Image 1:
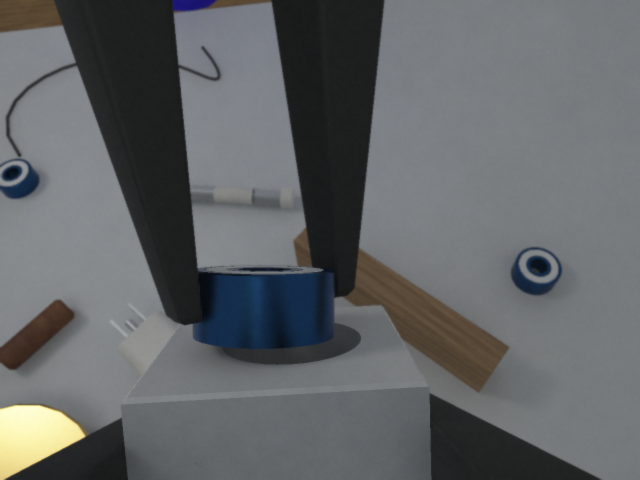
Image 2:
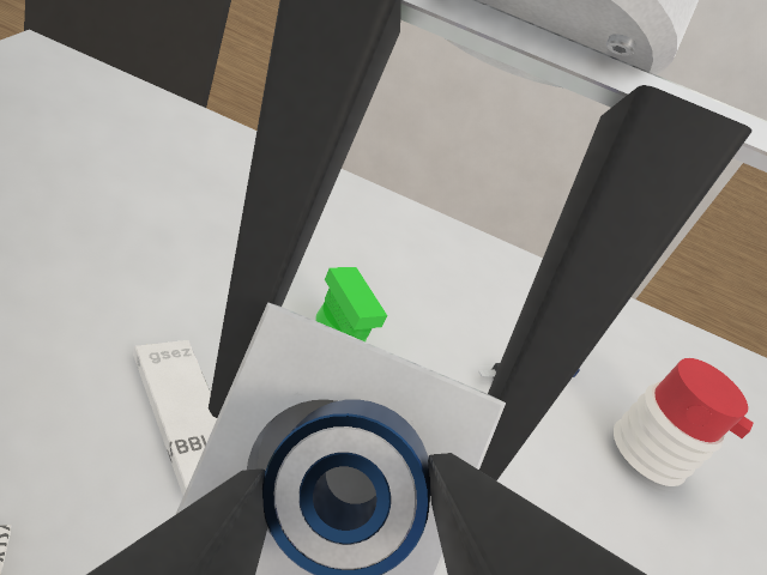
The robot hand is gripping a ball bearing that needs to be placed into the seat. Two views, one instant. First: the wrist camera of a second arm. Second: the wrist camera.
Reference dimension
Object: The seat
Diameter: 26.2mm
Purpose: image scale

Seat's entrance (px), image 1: (291, 339)
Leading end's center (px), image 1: (264, 334)
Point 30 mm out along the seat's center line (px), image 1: (283, 180)
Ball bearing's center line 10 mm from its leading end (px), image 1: (264, 280)
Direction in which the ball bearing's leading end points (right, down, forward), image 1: [-0.01, 1.00, 0.01]
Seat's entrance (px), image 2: (322, 476)
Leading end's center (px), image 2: (354, 475)
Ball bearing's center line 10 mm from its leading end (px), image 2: (346, 494)
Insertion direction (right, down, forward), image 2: [-0.02, 0.07, 1.00]
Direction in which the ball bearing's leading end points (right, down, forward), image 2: [0.08, -0.02, 1.00]
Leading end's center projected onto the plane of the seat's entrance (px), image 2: (354, 472)
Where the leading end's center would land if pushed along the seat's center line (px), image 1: (264, 345)

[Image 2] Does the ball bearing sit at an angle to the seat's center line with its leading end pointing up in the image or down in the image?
Up

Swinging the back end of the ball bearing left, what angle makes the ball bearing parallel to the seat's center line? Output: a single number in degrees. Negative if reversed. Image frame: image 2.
-6

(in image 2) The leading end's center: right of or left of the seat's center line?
Right

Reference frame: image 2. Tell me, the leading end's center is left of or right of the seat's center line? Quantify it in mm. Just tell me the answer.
5.6 mm right

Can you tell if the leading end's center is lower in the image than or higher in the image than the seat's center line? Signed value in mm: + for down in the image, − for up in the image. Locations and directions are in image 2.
-0.6

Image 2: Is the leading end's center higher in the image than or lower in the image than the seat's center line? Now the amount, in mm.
0.6 mm higher

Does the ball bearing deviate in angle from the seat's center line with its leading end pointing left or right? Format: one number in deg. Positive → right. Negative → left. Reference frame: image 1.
-4

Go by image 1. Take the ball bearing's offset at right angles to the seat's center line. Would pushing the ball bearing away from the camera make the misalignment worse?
No

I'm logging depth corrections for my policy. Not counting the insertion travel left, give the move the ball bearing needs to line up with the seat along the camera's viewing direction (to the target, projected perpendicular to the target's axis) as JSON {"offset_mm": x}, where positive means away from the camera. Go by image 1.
{"offset_mm": 2.4}
